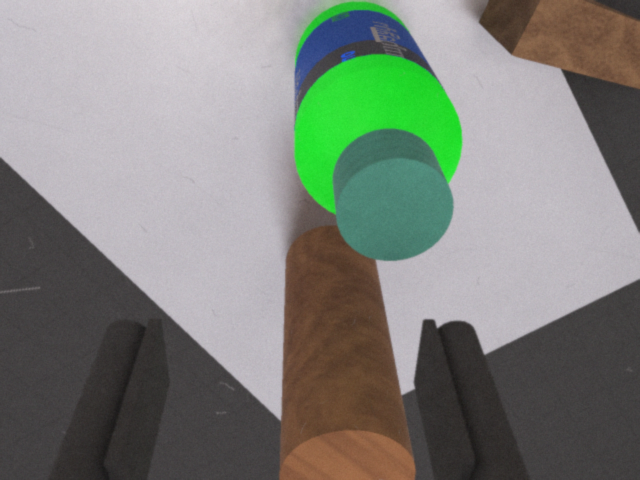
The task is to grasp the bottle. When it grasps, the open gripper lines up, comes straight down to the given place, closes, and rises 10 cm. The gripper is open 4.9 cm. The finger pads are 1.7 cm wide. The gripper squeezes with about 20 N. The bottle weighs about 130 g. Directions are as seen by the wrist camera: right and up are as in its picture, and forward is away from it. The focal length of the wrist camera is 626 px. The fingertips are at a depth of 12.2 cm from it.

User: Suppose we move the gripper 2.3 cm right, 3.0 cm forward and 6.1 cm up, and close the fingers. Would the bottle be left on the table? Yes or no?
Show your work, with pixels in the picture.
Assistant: Open fingertips: [292, 73] and [493, 77]
Their height above the table: 9.8 cm
Way in: clear.
Between the pads: nothing. They close 0.4 cm to the side of it.
Answer: Yes
